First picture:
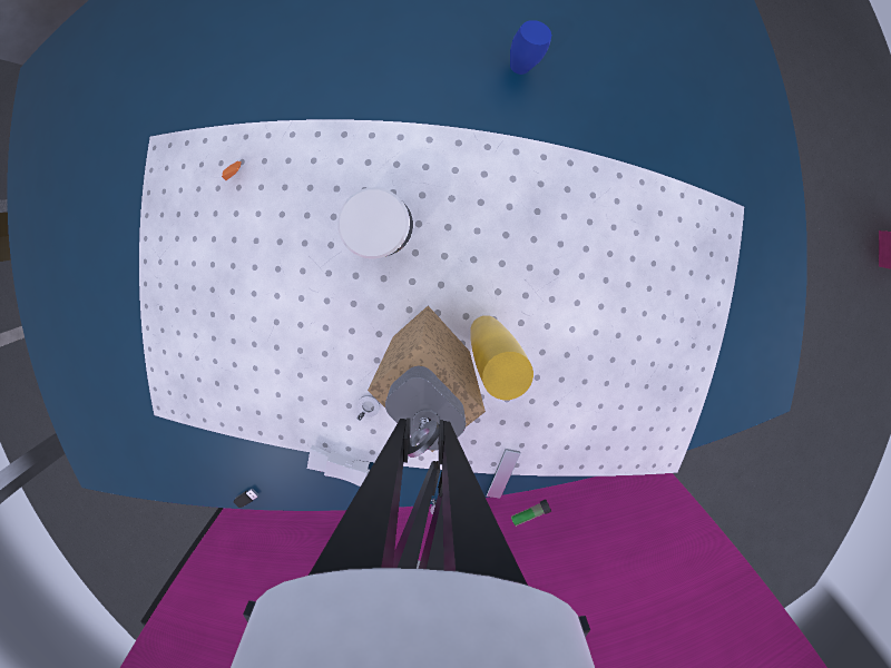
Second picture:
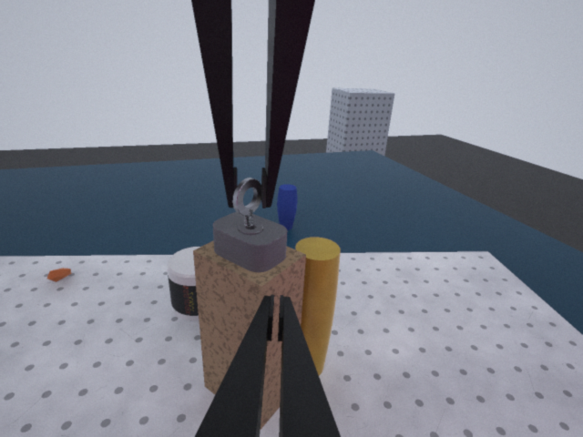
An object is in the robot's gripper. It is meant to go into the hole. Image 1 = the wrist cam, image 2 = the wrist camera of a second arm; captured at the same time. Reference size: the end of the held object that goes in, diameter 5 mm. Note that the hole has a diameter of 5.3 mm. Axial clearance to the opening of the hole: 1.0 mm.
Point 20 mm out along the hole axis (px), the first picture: x=424, y=441
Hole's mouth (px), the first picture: x=426, y=422
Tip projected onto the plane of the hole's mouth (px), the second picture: x=248, y=226
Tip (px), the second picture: x=248, y=224
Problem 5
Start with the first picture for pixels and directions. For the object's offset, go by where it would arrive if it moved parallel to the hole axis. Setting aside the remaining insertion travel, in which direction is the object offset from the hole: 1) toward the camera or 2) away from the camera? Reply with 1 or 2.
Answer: 1
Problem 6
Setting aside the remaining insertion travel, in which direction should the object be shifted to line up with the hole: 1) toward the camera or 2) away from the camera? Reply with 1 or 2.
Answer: 2
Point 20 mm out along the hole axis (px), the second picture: x=250, y=196
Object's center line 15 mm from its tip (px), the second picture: x=248, y=202
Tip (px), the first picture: x=424, y=421
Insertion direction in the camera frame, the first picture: [-0.01, -0.25, 0.97]
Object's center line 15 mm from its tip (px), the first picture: x=422, y=435
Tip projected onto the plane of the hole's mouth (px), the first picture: x=424, y=420
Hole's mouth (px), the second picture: x=250, y=227
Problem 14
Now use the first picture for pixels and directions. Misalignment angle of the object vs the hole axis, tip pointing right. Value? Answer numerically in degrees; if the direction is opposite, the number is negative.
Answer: 1
